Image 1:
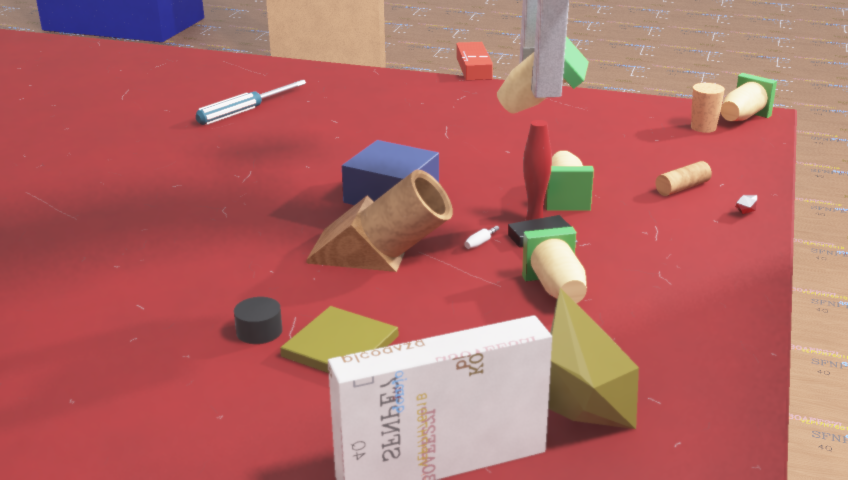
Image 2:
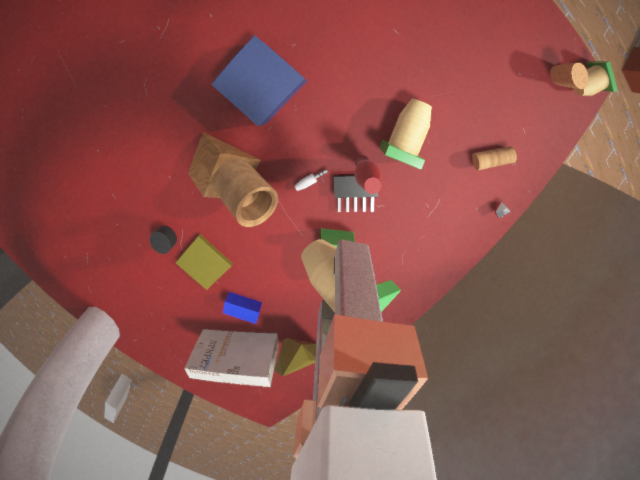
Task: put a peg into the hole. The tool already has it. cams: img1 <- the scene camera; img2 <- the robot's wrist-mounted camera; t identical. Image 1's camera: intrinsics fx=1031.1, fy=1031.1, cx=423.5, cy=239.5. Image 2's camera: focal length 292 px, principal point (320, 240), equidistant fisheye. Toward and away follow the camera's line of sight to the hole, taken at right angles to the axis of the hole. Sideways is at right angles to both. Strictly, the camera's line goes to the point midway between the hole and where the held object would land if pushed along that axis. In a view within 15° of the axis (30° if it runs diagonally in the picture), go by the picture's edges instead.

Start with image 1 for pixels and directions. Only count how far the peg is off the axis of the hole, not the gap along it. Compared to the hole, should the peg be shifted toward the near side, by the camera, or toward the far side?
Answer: Toward the near side, 16.0 mm.
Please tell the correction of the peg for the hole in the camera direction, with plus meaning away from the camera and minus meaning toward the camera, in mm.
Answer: -16.0 mm
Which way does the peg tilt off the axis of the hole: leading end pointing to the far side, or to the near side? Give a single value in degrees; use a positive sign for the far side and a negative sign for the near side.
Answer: 2
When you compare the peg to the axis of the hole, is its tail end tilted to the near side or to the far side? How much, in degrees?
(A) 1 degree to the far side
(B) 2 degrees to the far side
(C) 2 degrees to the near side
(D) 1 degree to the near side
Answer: C
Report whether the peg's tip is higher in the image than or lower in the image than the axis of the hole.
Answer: higher
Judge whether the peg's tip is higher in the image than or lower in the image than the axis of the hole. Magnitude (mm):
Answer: 18.5 mm higher
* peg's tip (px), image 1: (506, 102)
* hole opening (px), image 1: (432, 194)
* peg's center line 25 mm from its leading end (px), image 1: (534, 79)
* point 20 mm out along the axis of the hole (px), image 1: (453, 178)
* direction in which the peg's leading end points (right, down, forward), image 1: [-0.70, 0.53, 0.49]
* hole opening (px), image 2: (257, 207)
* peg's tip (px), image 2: (313, 250)
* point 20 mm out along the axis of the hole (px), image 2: (270, 222)
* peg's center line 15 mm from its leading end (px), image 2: (327, 267)
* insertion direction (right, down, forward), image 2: [-0.62, -0.63, 0.46]
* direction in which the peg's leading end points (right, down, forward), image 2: [-0.59, -0.66, 0.46]
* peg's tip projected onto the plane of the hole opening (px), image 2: (253, 185)
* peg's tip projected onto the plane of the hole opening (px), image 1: (423, 166)
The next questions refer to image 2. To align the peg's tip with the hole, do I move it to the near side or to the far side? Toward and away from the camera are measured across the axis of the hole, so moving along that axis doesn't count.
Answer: far side
